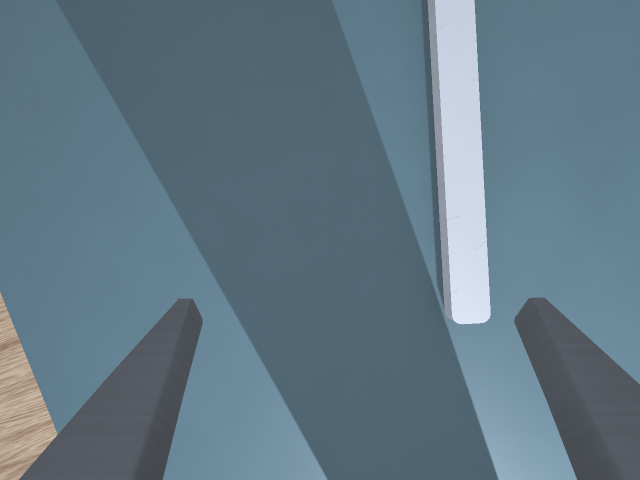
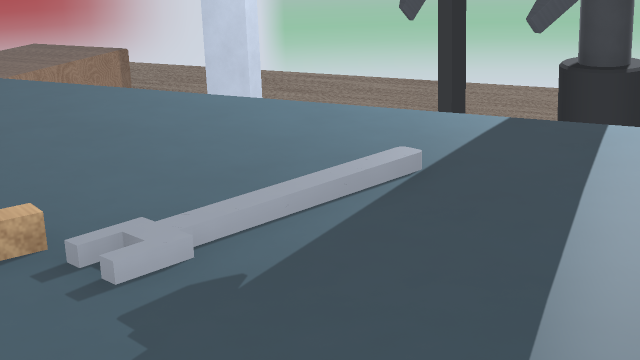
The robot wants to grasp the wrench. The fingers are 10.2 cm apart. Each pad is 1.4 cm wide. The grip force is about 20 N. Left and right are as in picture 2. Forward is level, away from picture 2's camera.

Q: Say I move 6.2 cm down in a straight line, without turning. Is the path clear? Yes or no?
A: Yes
